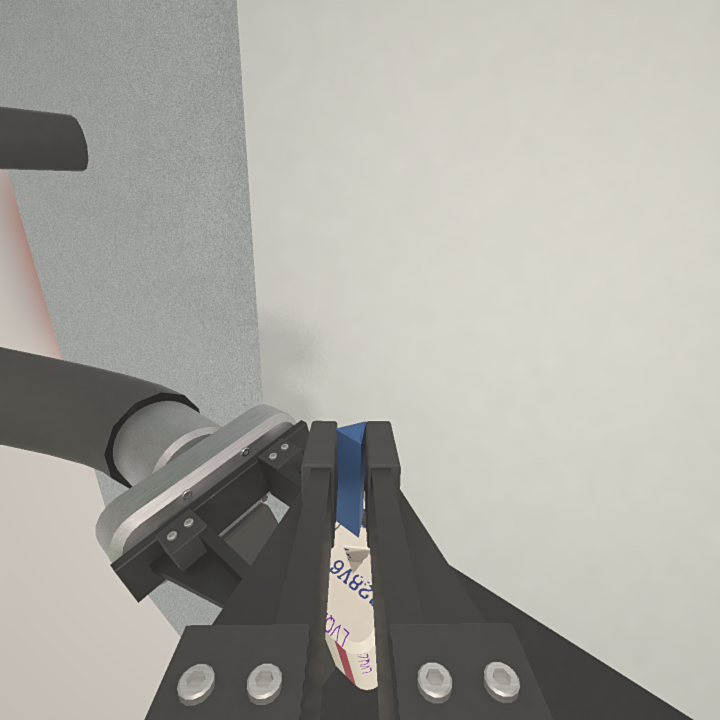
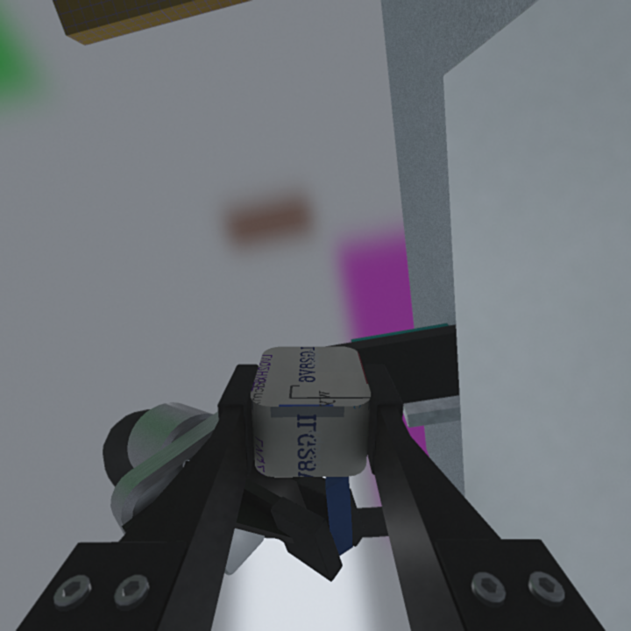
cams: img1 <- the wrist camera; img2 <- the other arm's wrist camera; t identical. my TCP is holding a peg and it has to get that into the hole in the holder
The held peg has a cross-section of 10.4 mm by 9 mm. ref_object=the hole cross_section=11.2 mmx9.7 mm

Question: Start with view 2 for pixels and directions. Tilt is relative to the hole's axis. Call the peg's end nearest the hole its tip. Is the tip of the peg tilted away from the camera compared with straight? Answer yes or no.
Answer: no
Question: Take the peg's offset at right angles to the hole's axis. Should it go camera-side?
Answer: No.
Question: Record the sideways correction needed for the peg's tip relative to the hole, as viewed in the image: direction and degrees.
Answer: Right, 4.5°
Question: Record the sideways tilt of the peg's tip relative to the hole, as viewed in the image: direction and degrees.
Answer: Left, 4.5°
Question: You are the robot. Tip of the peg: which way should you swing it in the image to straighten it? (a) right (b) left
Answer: a
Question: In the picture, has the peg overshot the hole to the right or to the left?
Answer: It has overshot to the right.
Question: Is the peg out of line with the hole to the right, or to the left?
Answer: right
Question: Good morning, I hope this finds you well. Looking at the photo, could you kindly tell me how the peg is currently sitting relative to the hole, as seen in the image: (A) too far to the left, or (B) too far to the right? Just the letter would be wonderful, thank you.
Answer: B
